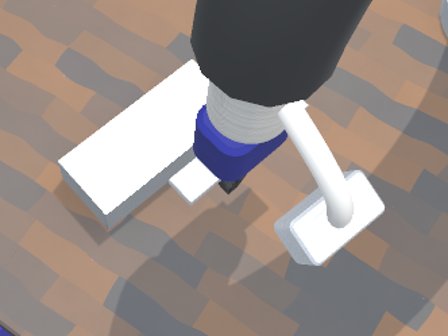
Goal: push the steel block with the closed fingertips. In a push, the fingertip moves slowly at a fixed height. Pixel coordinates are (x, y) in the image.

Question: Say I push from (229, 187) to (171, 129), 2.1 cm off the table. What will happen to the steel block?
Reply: It slides, and turns counterclockwise by about 15° (seen from above).
